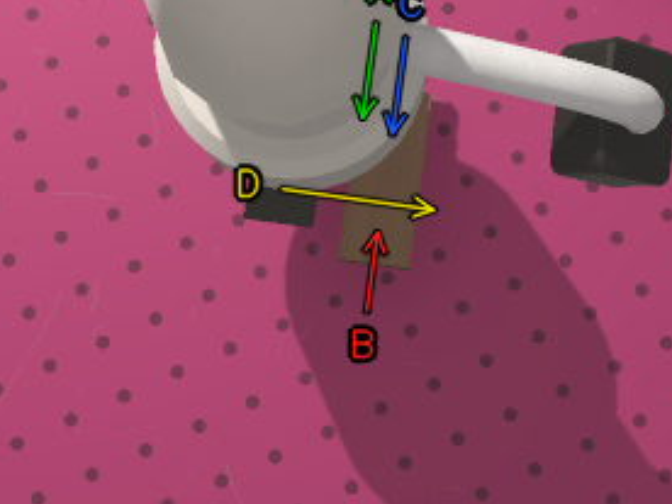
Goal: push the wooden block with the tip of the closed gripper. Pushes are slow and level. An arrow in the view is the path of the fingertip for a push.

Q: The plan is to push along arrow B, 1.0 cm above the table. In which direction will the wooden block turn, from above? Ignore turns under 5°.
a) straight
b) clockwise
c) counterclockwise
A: a
